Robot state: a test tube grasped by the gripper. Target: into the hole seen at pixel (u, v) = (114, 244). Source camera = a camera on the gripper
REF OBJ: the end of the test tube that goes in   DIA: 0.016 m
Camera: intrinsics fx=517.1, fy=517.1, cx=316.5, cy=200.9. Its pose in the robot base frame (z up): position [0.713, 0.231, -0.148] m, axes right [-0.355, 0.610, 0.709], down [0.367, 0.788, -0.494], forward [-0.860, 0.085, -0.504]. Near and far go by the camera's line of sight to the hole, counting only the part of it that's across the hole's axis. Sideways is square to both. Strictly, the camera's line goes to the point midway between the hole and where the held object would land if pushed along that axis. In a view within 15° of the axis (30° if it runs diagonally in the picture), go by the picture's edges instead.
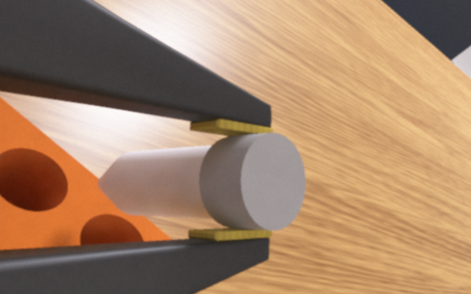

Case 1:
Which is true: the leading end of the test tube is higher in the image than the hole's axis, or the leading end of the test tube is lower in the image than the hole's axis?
Higher
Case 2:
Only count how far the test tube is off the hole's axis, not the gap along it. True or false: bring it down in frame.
True
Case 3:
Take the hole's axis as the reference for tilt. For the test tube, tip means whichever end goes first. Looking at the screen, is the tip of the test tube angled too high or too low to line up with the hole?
Too high
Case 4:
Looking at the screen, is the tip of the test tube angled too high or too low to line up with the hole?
Too high
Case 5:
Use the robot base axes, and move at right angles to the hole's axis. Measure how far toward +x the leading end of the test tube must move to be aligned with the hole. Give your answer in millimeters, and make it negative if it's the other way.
3.6
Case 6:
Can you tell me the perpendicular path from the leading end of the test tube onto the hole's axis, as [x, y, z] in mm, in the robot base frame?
[3.6, 14.2, -0.5]
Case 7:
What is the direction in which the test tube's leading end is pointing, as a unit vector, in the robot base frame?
[-0.23, -0.45, -0.86]
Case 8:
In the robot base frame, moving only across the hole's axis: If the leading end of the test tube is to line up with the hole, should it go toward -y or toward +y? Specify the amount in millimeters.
+y, 14.2 mm
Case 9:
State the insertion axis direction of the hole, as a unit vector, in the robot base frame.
[-0.07, -0.02, -1.00]
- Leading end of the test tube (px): (104, 183)
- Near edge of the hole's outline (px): (92, 266)
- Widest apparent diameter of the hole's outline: 70 px
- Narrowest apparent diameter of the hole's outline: 57 px
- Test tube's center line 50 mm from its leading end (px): (238, 182)
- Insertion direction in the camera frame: [-0.69, 0.45, 0.56]
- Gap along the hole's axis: 8.0 mm
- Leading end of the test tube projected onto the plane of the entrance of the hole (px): (90, 197)
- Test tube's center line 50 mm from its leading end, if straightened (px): (214, 72)
